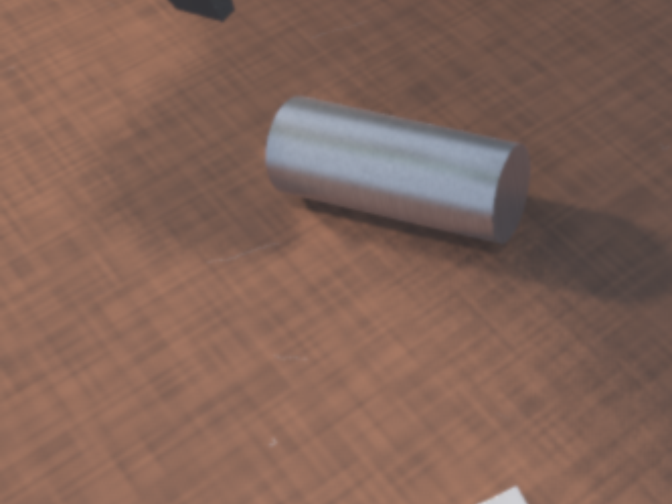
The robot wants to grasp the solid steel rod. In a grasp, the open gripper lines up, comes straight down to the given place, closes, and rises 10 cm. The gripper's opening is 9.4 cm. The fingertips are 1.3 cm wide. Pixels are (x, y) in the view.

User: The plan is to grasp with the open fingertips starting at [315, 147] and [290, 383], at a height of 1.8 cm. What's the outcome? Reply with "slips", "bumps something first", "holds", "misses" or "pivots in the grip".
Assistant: bumps something first
